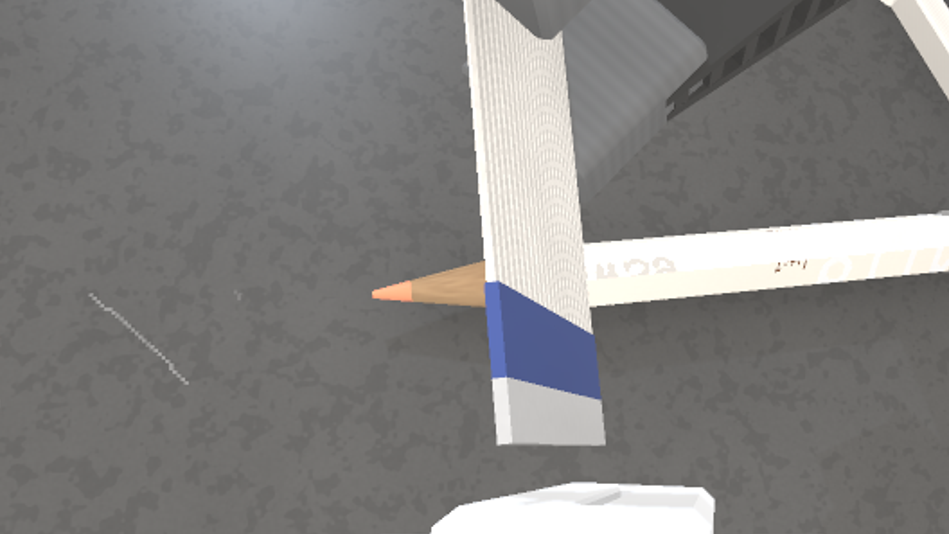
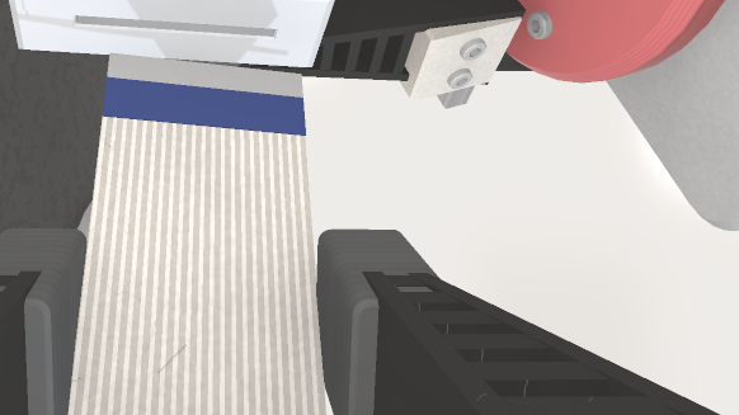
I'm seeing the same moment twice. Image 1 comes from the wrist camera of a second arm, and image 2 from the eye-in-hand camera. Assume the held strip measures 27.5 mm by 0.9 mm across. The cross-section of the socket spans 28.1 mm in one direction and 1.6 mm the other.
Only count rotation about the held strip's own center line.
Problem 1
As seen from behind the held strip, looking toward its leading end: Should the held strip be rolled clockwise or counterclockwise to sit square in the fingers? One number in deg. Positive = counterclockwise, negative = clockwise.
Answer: 9

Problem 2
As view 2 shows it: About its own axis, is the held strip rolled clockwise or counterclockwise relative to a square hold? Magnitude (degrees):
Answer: clockwise, 9°

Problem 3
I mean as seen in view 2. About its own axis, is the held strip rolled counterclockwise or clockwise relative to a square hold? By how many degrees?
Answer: clockwise, 9°

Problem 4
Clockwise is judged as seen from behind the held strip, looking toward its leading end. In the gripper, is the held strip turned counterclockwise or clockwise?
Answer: clockwise
